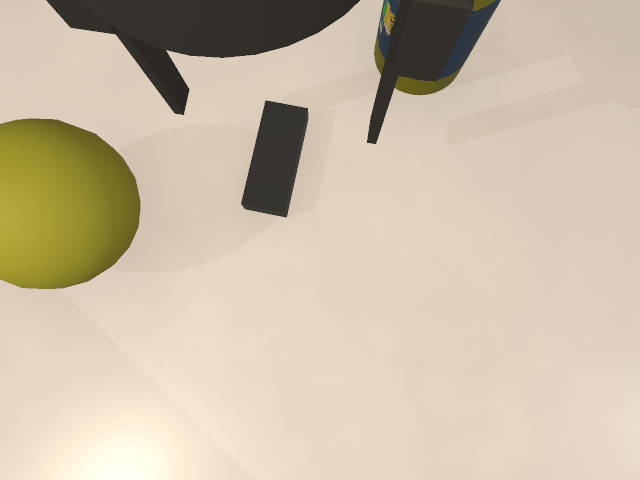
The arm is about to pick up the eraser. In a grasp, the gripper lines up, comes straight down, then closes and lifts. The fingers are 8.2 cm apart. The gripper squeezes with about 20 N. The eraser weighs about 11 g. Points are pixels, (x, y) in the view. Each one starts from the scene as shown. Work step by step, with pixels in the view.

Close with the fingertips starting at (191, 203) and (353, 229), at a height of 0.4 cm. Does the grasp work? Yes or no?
Way in: clear.
The fingers overlap it by 0.8 cm from their tips.
Width at the pads: 2.1 cm
Once gripped, the pads press on it head-on.
Weight: about 11 g
Center of mass: (276, 159), 2.6 cm horizontally from the middle of where it's gripped
The pads can hold that.
Answer: Yes

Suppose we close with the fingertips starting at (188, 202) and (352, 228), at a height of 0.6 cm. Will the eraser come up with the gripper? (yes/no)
Way in: clear.
The fingers overlap it by 0.6 cm from their tips.
Width at the pads: 2.1 cm
Once gripped, the pads press on it head-on.
Weight: about 11 g
Center of mass: (276, 159), 2.6 cm horizontally from the middle of where it's gripped
The pads can hold that.
Answer: yes

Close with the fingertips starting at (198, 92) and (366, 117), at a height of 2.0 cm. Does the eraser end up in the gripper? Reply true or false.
Way in: clear.
Between the pads: nothing. They close 0.8 cm short of it.
Answer: false

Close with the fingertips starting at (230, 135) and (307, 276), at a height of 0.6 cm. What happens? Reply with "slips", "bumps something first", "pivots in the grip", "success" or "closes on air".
Way in: clear.
The fingers overlap it by 0.6 cm from their tips.
They meet a corner or a slope.
That's too steep for friction to hold.
Answer: slips

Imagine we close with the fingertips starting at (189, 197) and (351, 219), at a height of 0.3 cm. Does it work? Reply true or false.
Way in: clear.
The fingers overlap it by 0.9 cm from their tips.
Width at the pads: 2.1 cm
Once gripped, the pads press on it head-on.
Weight: about 11 g
Center of mass: (276, 159), 2.4 cm horizontally from the middle of where it's gripped
The pads can hold that.
Answer: true

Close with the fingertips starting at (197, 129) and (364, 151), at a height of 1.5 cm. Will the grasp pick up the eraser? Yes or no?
Way in: clear.
Between the pads: nothing. They close 0.3 cm short of it.
Answer: No
